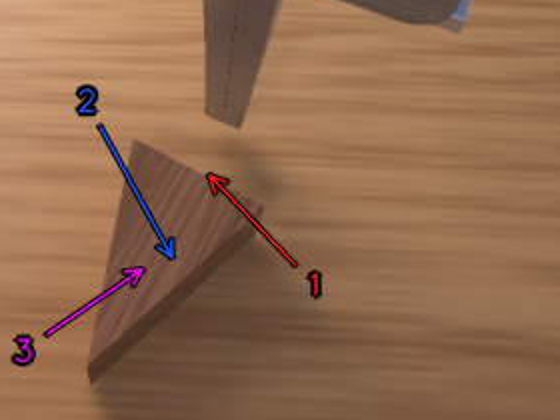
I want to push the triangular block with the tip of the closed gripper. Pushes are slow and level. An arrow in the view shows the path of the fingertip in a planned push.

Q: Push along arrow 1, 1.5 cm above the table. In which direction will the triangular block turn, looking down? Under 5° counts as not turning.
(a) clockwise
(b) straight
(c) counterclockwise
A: c
